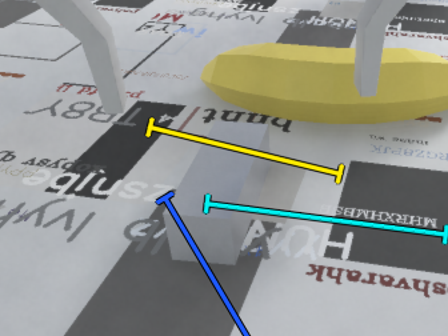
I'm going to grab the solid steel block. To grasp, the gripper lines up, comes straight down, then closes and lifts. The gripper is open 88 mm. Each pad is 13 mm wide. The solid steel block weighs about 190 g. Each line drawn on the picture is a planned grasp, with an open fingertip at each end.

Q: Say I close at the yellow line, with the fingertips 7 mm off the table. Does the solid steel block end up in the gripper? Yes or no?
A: Yes
